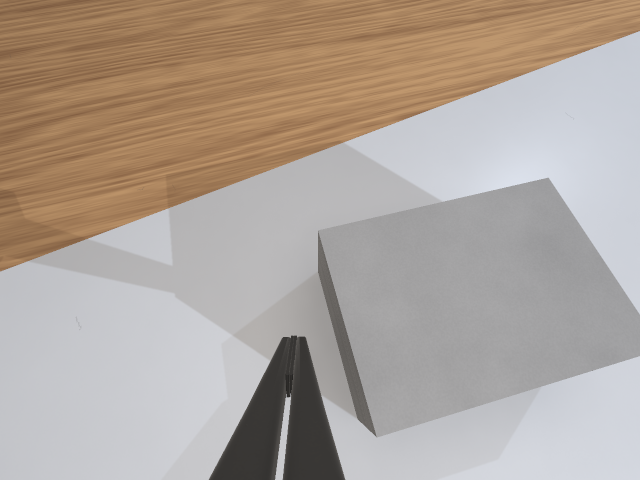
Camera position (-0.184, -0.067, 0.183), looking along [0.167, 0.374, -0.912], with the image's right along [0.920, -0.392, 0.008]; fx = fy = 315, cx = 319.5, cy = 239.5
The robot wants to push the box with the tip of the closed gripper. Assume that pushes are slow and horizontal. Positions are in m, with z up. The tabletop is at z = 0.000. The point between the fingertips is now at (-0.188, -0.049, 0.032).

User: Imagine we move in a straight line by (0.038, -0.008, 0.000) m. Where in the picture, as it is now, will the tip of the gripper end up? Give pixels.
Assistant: (377, 328)

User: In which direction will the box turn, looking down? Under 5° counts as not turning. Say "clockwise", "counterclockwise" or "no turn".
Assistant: no turn

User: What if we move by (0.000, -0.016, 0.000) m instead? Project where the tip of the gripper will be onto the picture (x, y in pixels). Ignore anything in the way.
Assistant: (307, 379)
